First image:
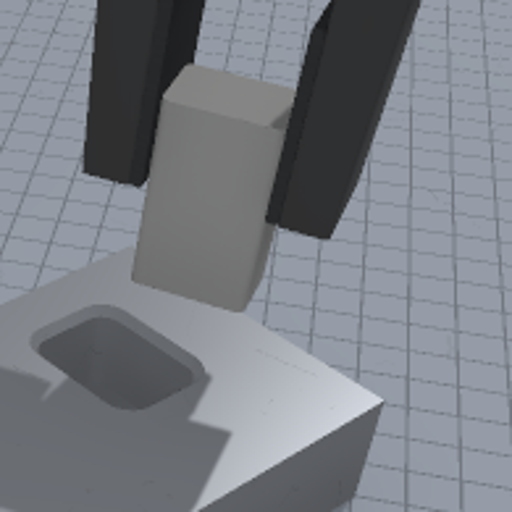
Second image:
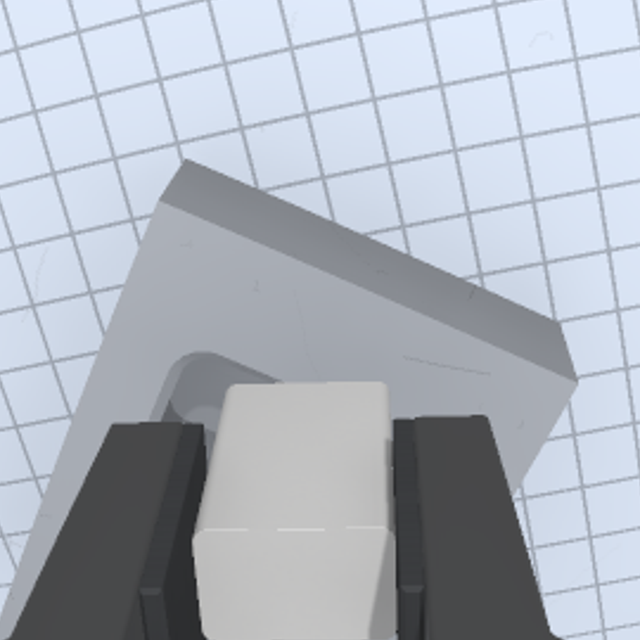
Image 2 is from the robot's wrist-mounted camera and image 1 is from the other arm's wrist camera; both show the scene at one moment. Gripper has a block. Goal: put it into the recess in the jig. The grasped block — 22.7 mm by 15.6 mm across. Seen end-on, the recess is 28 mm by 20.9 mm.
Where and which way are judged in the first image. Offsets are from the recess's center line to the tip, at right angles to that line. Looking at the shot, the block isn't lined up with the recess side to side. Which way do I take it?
Left
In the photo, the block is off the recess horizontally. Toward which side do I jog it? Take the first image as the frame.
The left side
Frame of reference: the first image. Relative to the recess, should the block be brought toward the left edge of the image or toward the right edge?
It should be brought toward the left edge.
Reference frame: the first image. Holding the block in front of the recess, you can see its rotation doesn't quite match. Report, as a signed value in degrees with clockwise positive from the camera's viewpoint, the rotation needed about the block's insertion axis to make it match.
+25.9 degrees
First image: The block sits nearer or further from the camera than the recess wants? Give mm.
Further, 7.1 mm.
